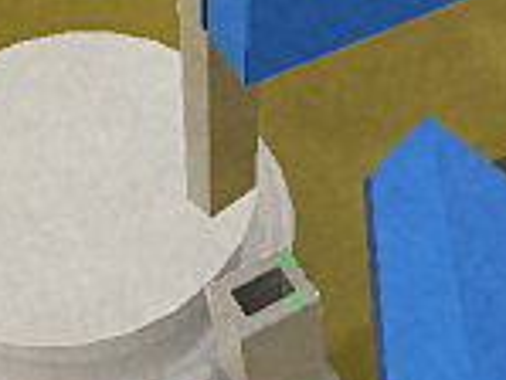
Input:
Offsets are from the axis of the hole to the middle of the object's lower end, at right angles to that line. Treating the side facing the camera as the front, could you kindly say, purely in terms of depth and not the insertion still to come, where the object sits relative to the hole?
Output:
Behind it
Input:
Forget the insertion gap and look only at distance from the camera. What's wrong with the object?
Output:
Too far from the camera.
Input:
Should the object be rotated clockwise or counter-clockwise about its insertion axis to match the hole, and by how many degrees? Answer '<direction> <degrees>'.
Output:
clockwise 13
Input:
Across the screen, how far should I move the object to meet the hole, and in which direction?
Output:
4 mm to the right
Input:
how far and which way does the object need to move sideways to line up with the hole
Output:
4 mm right
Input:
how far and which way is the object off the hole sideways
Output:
4 mm left
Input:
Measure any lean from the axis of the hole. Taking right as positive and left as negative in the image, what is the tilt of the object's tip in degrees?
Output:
-5°
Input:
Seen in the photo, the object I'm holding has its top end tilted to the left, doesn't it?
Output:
No
